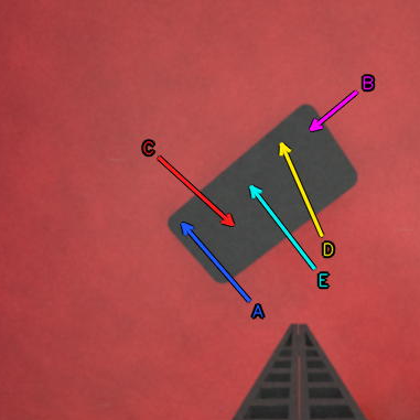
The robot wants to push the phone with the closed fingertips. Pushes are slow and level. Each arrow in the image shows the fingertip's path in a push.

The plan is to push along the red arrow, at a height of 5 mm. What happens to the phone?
It slides, and turns counterclockwise by about 20° (seen from above).
